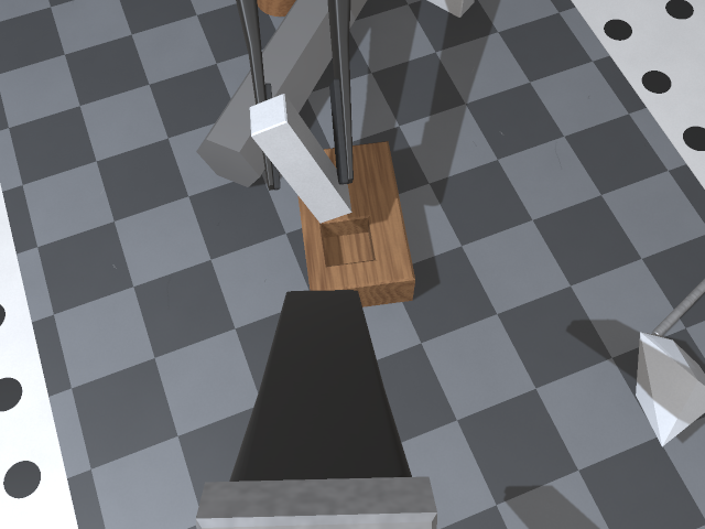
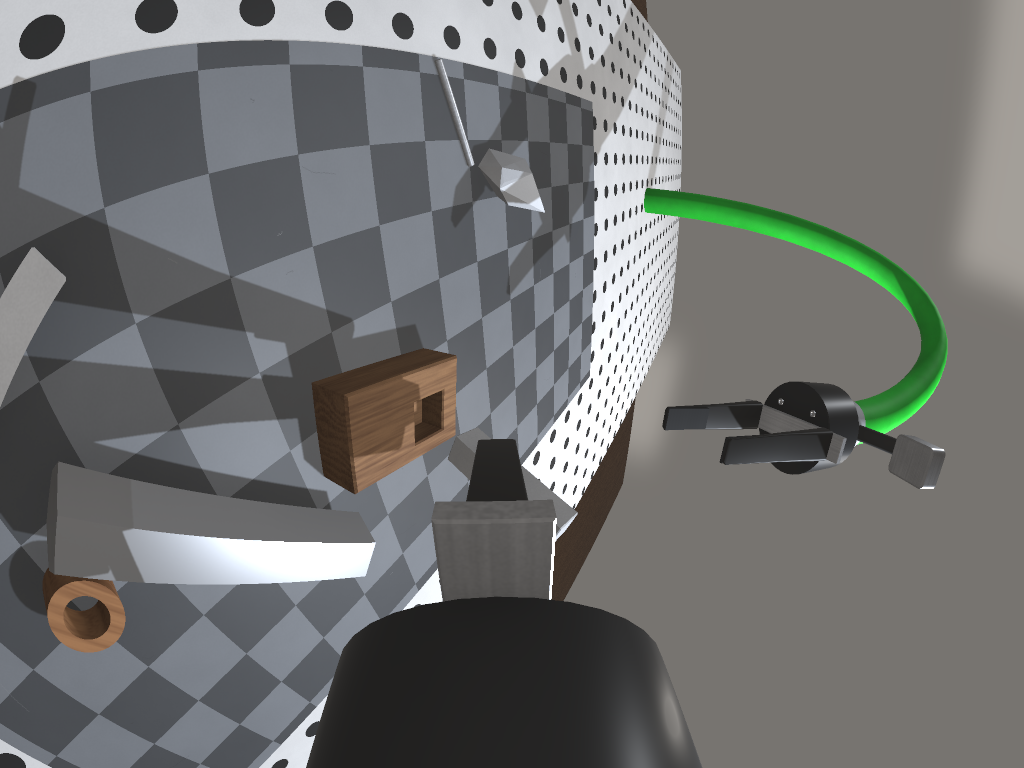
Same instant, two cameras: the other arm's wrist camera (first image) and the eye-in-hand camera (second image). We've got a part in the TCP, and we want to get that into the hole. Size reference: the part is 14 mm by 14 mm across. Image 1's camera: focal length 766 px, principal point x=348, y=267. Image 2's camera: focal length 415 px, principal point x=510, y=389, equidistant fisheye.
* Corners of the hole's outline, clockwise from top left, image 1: x=321, y=222, x=368, y=216, x=375, y=258, x=327, y=265
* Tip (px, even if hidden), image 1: x=334, y=205
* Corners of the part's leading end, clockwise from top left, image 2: x=456, y=436, x=475, y=427, x=467, y=448, x=448, y=457
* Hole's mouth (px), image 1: x=348, y=240
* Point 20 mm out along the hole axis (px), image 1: x=347, y=217
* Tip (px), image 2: x=461, y=442
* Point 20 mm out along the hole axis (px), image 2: x=463, y=427
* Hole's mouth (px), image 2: x=429, y=416
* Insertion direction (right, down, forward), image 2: [-0.87, -0.22, 0.44]
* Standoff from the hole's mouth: 22.9 mm
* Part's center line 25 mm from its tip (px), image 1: x=309, y=170
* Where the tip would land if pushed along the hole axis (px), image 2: x=423, y=428
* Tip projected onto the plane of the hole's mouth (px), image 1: x=336, y=231
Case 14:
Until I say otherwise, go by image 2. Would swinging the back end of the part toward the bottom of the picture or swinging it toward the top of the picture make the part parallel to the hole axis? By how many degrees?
21° up
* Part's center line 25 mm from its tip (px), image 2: x=501, y=478
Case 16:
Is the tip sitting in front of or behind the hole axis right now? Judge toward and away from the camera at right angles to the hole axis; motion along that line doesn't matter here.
In front
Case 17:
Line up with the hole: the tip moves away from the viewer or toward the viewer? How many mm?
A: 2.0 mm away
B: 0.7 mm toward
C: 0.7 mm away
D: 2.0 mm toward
A
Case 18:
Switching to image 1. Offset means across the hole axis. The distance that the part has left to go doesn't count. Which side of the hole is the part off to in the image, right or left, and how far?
Left, 5.0 mm
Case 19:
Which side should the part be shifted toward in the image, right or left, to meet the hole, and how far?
Right, 5.0 mm
